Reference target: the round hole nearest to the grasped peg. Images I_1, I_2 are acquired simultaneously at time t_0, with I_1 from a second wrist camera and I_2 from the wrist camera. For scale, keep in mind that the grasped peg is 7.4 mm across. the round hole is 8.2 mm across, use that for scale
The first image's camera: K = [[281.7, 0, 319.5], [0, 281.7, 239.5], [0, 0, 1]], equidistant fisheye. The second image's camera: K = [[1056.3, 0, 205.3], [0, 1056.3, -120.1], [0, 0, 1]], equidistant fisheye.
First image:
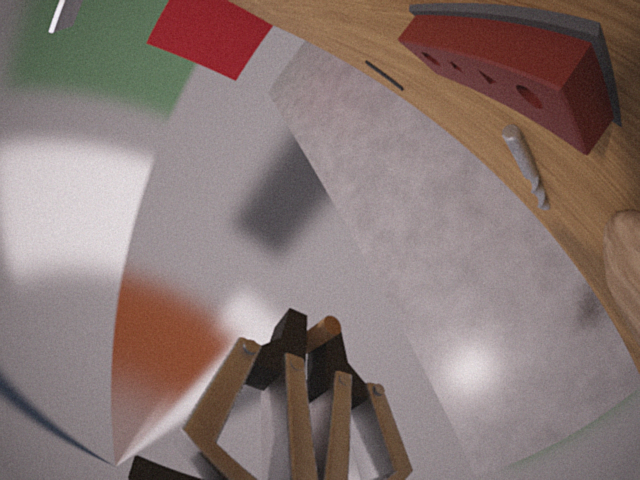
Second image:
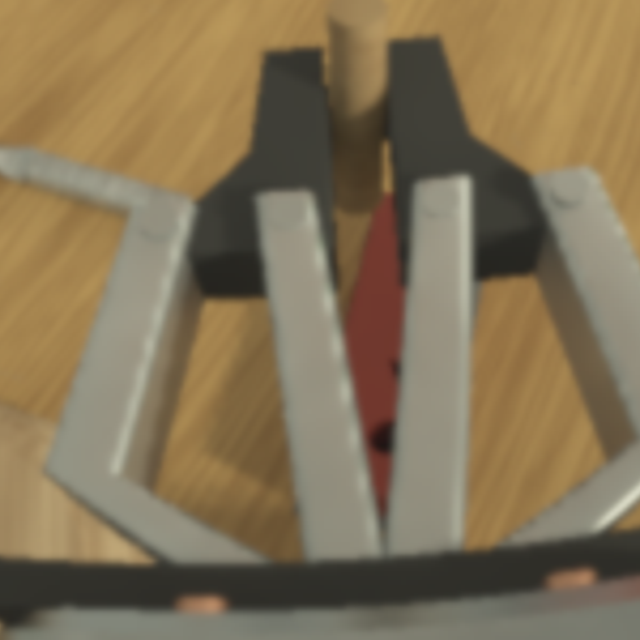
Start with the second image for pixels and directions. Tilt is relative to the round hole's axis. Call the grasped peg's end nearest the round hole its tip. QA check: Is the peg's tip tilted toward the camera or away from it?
The tip is tilted 5° toward the camera.

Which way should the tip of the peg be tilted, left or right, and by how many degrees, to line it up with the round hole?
Right, 3 degrees

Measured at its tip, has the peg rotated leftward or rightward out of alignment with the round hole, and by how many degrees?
Leftward, 3°

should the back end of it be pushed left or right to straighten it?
left

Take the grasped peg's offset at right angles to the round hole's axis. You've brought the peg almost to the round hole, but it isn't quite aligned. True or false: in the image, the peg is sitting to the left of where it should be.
True

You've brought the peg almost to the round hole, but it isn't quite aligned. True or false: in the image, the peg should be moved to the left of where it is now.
False
